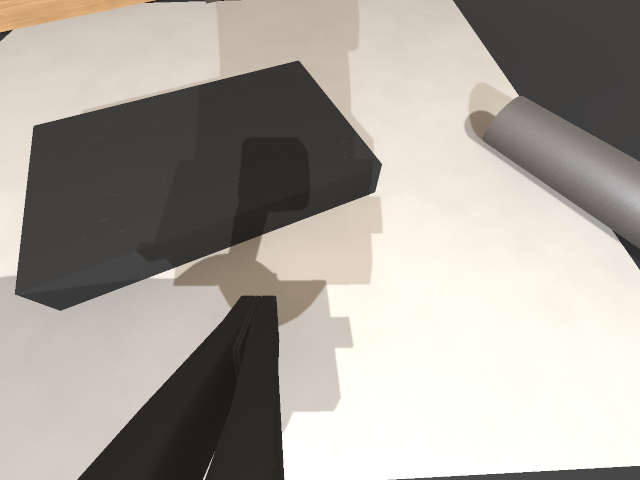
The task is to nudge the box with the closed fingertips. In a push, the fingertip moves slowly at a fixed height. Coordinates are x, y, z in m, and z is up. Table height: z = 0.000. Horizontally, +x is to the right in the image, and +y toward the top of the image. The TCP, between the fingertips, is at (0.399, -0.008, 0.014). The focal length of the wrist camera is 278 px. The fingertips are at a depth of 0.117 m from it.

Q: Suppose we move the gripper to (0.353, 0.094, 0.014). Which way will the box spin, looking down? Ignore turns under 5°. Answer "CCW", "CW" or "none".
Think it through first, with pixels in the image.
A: The push goes from (260, 319) to (204, 152).
In the image, it goes mostly up.
The center of mass is at (204, 159).
The push's line passes through the center of mass.
Pushing up, through the center of mass, slides it with almost no turn.
Answer: none

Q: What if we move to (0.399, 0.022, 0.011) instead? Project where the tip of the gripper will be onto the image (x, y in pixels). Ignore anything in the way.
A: (268, 258)

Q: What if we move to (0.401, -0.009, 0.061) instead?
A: (235, 280)
